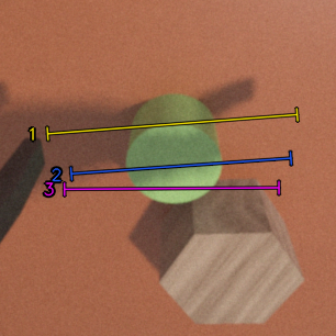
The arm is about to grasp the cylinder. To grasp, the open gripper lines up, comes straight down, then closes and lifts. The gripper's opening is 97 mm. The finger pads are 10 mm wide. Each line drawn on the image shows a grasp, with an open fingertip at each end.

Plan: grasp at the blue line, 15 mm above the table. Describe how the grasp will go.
It's held firmly, and lifts cleanly.
